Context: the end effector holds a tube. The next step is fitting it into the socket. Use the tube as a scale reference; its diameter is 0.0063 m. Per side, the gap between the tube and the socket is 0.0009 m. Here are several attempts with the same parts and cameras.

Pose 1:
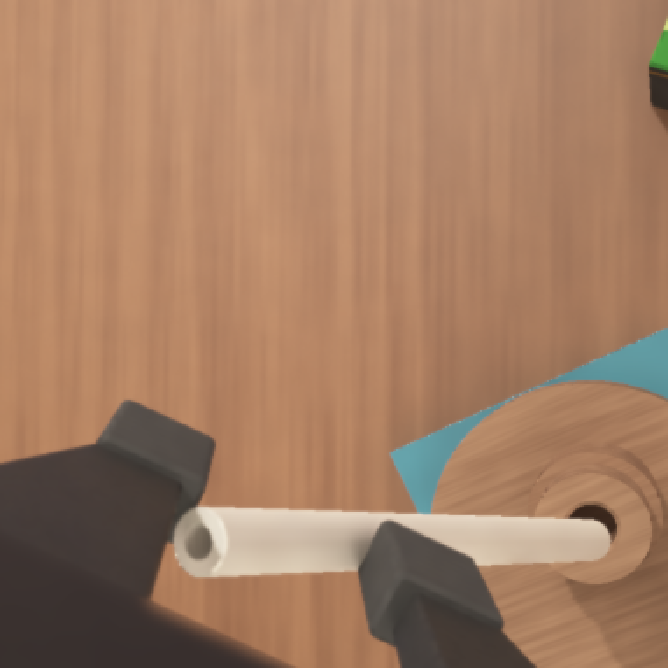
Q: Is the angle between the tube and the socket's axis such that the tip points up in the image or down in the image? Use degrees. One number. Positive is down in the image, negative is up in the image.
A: 8.8

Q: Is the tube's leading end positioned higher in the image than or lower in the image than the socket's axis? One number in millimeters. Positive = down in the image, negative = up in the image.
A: -2.0

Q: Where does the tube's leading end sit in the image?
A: (589, 540)

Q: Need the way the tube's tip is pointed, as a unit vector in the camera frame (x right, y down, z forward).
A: [0.66, 0.10, 0.75]

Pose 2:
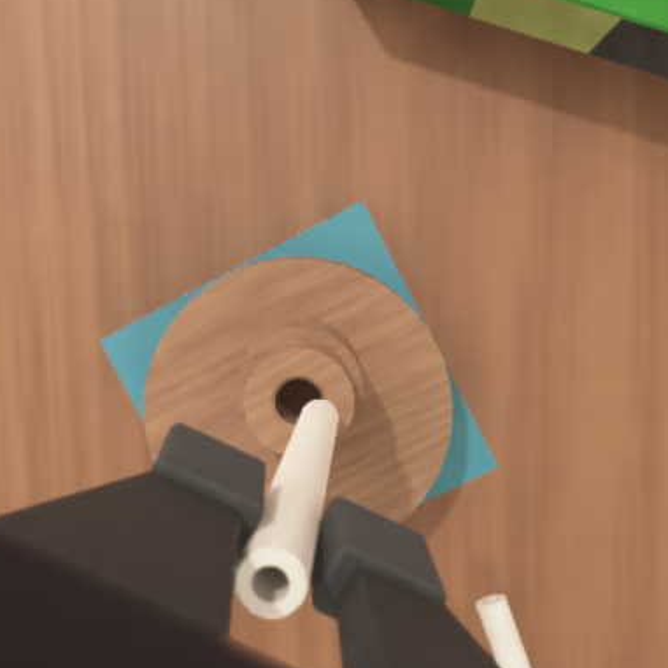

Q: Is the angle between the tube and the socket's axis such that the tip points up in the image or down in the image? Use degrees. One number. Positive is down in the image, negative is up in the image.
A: 2.5

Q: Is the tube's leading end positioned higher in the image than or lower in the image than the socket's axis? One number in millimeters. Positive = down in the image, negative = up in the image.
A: 1.7

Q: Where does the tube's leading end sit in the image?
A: (319, 417)

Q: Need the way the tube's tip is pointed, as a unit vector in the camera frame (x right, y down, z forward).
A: [0.17, -0.13, 0.98]

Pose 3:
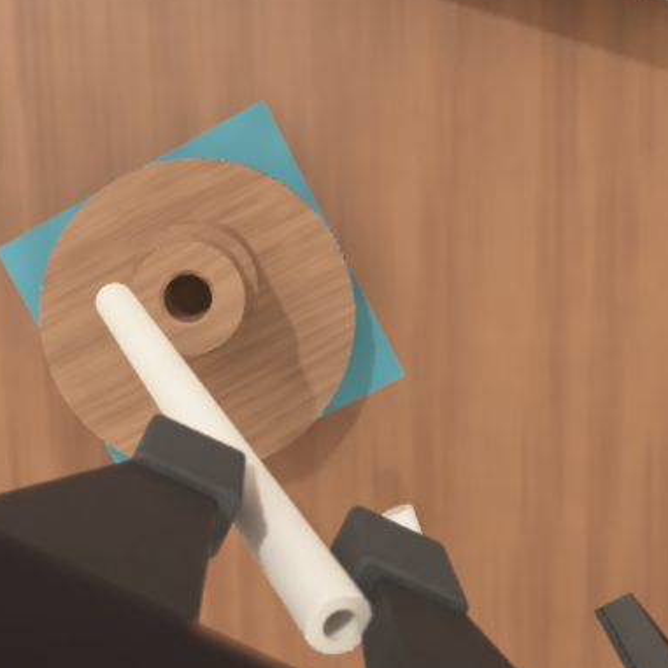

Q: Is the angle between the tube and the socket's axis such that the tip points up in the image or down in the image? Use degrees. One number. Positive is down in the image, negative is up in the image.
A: -10.4

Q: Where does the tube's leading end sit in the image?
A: (114, 301)

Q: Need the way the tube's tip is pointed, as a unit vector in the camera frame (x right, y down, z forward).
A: [-0.26, -0.37, 0.89]

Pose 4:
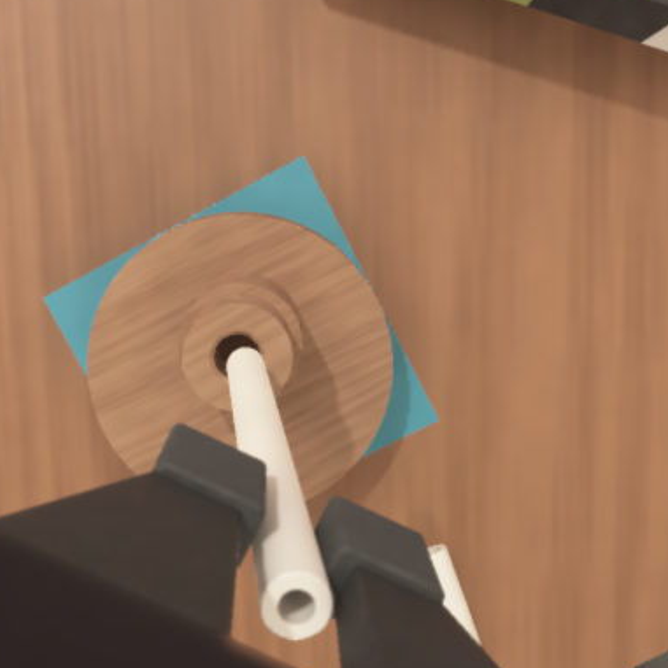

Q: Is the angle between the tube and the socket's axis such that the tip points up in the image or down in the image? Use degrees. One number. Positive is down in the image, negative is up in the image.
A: -1.8

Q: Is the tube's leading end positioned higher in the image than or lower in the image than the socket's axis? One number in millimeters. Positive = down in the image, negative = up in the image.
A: 0.3

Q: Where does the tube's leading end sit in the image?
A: (245, 365)

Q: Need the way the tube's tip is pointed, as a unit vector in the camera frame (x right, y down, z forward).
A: [0.02, -0.24, 0.97]
